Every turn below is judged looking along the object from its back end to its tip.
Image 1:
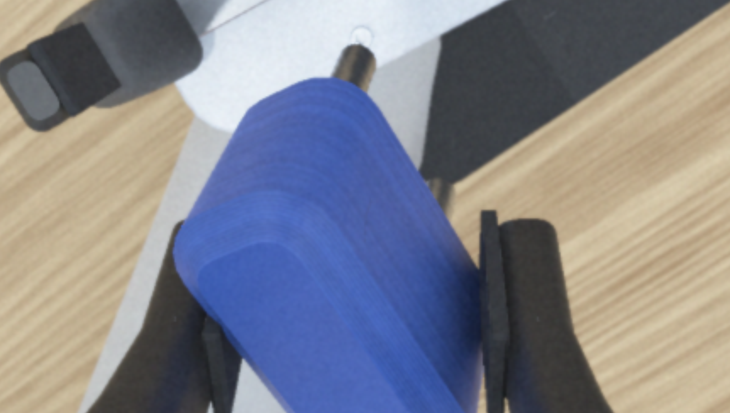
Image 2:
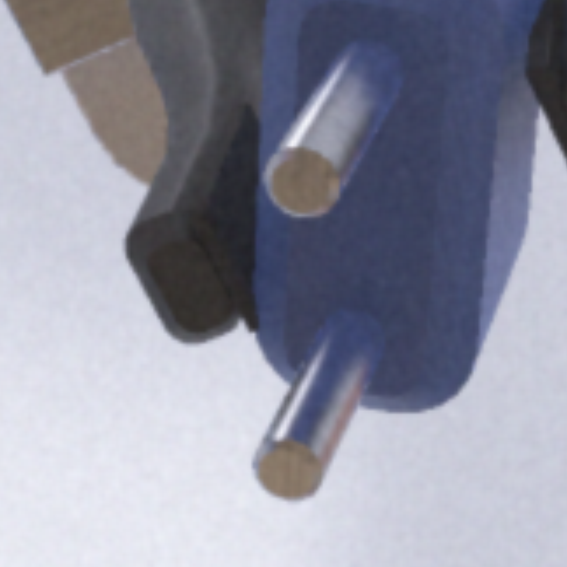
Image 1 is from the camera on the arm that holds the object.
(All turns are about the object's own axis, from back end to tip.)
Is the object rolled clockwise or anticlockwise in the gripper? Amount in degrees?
29° anticlockwise

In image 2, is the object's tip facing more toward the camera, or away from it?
Toward

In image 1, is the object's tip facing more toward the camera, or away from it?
Away
